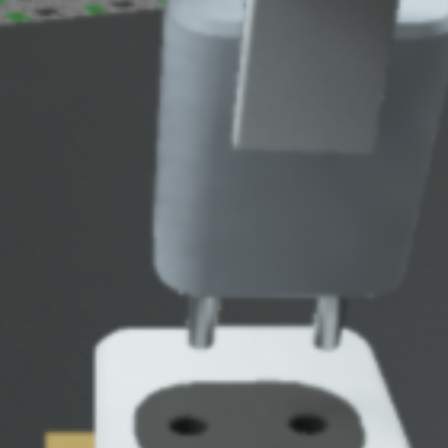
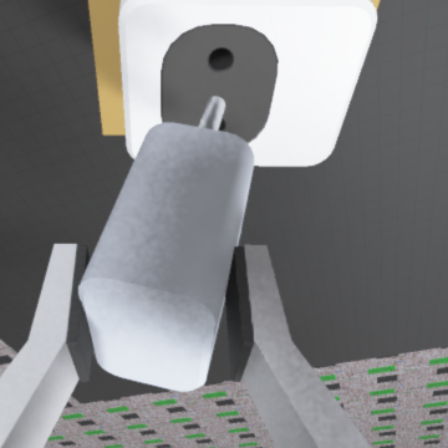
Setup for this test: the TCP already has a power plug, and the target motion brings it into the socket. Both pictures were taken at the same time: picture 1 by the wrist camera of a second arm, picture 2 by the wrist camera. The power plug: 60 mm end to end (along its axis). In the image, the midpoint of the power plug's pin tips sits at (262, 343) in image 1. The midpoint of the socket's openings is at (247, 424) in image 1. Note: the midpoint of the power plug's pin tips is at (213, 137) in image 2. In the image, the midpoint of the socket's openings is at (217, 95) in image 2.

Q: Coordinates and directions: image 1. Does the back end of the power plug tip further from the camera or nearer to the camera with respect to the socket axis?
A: nearer
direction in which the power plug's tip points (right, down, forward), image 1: [0.00, 0.72, 0.69]
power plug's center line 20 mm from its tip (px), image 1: (276, 239)
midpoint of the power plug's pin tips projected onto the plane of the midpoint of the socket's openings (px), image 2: (209, 99)
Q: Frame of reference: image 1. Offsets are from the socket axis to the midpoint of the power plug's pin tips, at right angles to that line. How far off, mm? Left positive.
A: -1.7 mm
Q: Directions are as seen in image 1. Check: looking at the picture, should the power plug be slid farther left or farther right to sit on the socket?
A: Farther left
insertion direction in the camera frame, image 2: [-0.01, -0.81, 0.58]
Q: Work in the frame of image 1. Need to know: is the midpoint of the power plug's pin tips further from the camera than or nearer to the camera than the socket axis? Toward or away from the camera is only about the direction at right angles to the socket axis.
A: nearer
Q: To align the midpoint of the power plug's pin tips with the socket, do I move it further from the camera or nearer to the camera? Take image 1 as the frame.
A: further
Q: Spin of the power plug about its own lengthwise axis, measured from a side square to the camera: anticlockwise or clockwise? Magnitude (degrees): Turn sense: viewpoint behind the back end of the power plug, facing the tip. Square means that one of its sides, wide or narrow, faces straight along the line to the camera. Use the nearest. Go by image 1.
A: 10° anticlockwise
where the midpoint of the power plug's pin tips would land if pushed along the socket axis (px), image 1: (258, 430)
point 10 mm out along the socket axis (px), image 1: (250, 369)
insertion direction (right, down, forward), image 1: [0.02, 0.88, 0.48]
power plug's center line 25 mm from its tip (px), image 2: (189, 210)
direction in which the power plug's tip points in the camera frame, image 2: [0.25, -0.80, 0.55]
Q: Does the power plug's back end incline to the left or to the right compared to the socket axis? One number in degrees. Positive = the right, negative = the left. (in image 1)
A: +3
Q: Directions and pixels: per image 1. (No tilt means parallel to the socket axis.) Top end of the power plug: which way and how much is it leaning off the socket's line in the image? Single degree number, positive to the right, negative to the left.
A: 3°
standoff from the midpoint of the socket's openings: 15.3 mm
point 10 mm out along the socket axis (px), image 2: (219, 118)
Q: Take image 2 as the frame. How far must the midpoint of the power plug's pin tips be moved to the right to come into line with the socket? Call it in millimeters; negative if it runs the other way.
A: +2.0
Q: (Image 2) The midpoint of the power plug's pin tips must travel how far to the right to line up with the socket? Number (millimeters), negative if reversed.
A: +2.0
